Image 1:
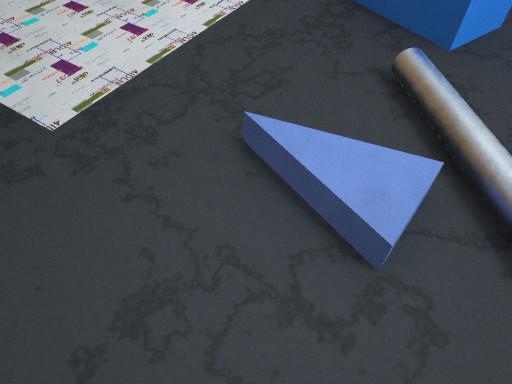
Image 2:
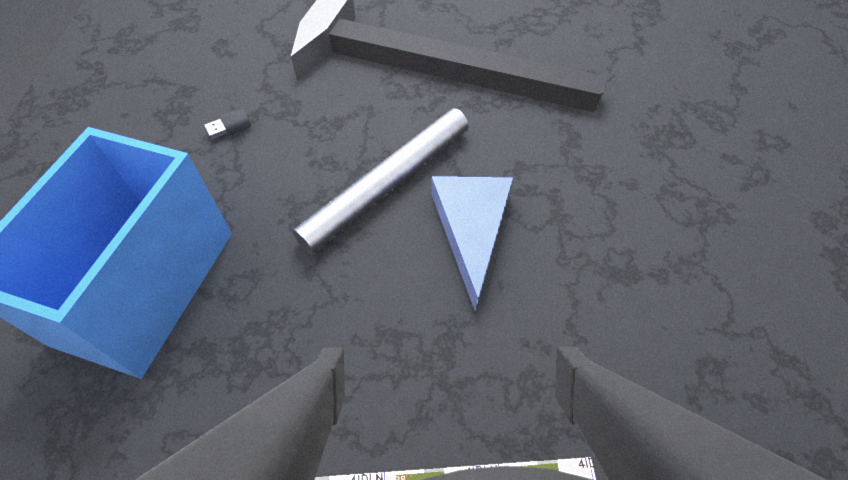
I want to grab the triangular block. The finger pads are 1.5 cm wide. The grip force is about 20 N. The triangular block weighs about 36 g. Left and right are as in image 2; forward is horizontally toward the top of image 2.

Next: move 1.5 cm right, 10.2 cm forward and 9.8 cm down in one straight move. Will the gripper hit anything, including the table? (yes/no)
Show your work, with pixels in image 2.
Path of the gripper's tip: (450, 373) to (462, 256)
Height above the table: 11.2 cm to 1.4 cm
Nothing is in the way.
Answer: no
